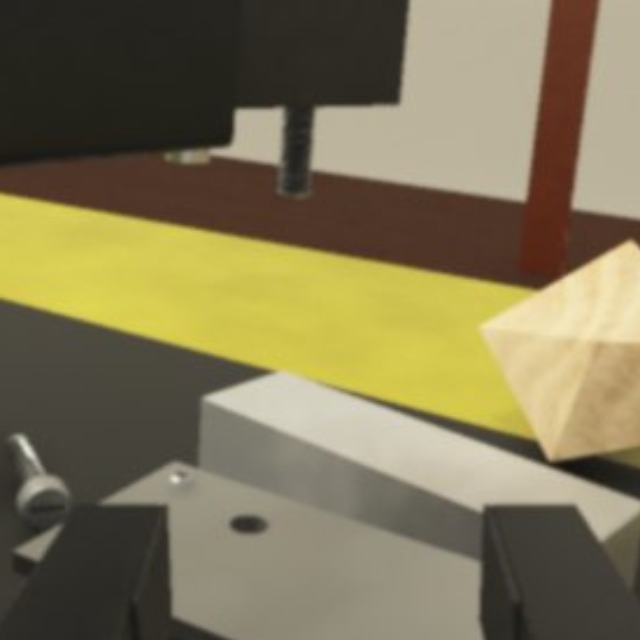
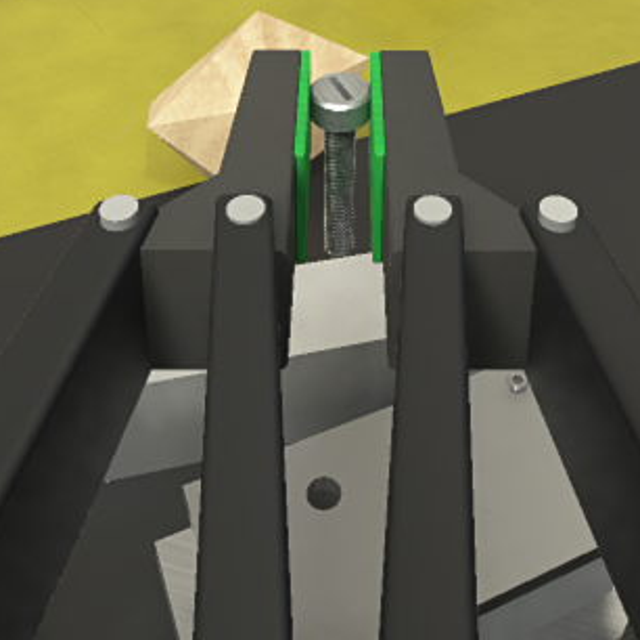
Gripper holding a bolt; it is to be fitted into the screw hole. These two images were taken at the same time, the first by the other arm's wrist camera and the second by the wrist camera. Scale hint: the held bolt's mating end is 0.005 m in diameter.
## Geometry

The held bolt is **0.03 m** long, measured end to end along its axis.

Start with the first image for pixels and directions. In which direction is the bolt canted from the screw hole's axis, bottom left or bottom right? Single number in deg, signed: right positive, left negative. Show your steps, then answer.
Bottom at (293, 193)
10 mm back along its center line: (298, 122)
If it were straight, that would be at (298, 122)
The difference has a component of 0.1 px left
At about 7.15 px/mm, that's 0.1 / 7.15 = 0.0 mm
Its tail end leans asin(0.0 / 10) = 0° that way
Answer: 0

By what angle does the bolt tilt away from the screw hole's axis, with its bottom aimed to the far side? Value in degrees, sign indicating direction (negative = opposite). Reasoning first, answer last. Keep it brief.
If it were straight, the bolt would be seen about 79° from end-on
It's seen about 79° from end-on
Its tail end leans 79 - 79 = 0°
Answer: 0

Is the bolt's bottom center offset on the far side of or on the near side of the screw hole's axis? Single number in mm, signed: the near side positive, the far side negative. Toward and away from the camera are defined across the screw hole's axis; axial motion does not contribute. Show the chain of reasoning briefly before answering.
The first image: bottom at (293, 193), screw hole at (249, 524)
The second image: bottom at (339, 246), screw hole at (323, 493)
Let g be the gap along the axis, d the offset away from the first image's camera, and s the offset to the right in the first image
s ≈ 3.4 mm
In the first image it looks 46.3 mm out along the axis: 0.88 g + 0.47 d - 0.01 s = 46.3
In the second image it looks 2.4 mm across the axis (right is positive): -0.8 d + 0.6 s = 2.4
Solving: g = 52.9 mm, d = -0.4 mm
Answer: 0.4

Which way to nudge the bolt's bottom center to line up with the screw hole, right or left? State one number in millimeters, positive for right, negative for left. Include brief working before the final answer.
Bottom at (293, 193), screw hole at (249, 524)
Gap along the axis ≈ 52.6 mm
Pushed straight in, it lands at (270, 527)
Its miss has a component of 21.7 px right
Scale that way ≈ 6.46 px/mm
Offset = 21.7 / 6.46 = 3.4 mm
Answer: -3.4
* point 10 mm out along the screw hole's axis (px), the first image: (252, 465)
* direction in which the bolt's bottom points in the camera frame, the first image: [-0.07, 0.96, 0.26]
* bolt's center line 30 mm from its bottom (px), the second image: (340, 88)
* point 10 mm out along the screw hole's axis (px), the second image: (323, 452)
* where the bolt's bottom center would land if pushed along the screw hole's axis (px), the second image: (337, 480)

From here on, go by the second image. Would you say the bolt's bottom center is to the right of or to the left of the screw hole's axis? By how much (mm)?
right, 2.4 mm

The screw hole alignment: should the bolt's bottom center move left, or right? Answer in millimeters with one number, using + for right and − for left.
-2.4
